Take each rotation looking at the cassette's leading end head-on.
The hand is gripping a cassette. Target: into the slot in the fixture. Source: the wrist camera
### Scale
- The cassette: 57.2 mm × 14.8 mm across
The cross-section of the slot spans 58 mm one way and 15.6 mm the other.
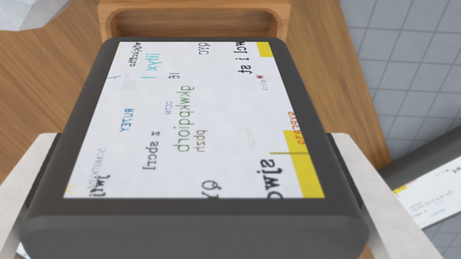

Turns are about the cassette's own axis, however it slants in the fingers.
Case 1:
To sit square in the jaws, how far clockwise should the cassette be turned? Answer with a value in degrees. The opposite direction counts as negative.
0
